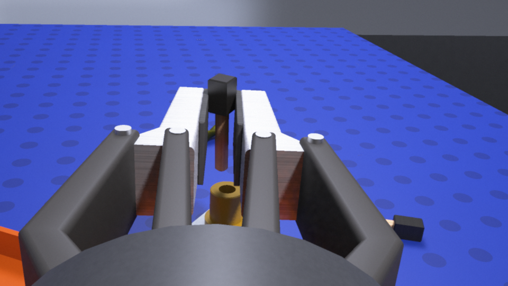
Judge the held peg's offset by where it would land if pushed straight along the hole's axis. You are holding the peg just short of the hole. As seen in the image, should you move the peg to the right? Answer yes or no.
Yes
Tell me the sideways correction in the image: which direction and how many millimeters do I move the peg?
Right, 2.7 mm
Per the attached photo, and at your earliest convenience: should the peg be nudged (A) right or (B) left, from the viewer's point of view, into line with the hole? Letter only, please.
A
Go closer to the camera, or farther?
Closer.
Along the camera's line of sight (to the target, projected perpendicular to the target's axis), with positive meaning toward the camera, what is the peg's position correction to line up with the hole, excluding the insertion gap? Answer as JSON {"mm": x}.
{"mm": 1.8}
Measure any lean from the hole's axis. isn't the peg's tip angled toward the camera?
no
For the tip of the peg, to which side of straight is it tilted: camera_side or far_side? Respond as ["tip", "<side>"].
["tip", "far_side"]
